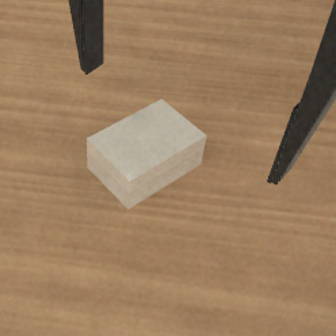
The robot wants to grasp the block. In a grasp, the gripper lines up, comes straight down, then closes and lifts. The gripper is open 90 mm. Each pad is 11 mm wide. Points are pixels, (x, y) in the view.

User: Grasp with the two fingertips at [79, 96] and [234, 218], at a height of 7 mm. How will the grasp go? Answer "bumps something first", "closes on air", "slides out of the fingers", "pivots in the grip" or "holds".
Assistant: holds
